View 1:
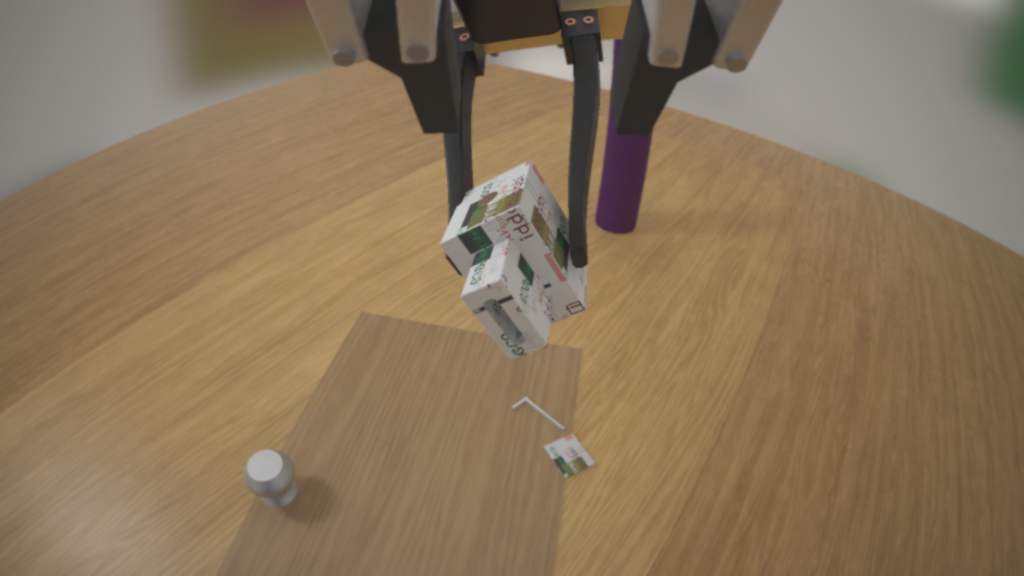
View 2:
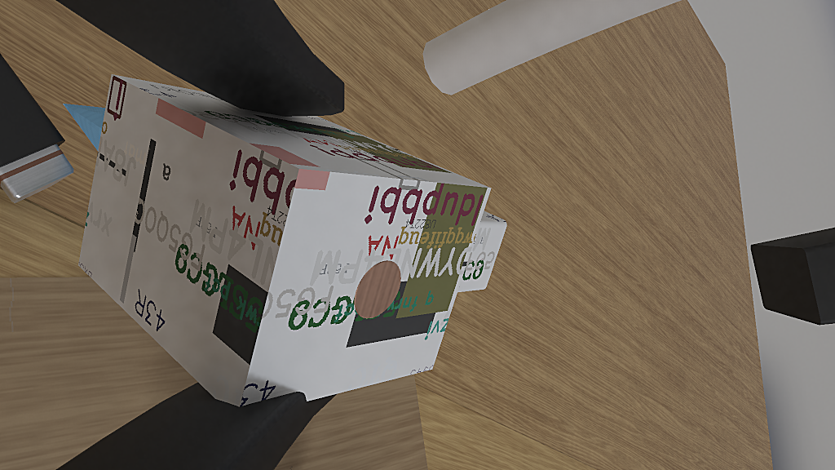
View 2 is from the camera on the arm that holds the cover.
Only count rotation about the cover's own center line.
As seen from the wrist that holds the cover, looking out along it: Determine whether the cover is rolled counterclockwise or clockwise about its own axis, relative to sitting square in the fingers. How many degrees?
Clockwise, 21°
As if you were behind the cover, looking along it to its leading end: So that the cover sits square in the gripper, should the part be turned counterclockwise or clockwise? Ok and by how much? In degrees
Counterclockwise, 21°
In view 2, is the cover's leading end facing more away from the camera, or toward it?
Away
